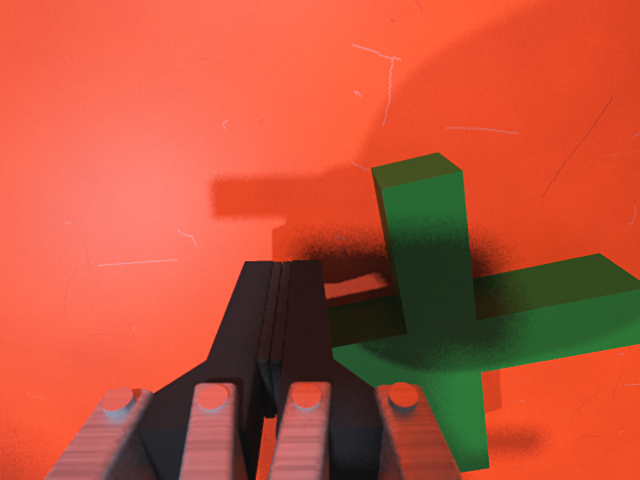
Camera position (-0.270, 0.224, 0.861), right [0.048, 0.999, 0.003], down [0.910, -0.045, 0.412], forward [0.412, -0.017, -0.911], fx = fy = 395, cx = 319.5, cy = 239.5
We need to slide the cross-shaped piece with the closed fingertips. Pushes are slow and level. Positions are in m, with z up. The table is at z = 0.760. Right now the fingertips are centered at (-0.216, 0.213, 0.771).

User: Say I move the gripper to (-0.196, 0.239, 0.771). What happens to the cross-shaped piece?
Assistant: It slides, and turns counterclockwise by about 20° (seen from above).

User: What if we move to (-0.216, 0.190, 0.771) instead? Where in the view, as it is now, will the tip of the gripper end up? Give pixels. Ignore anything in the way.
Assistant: (198, 290)
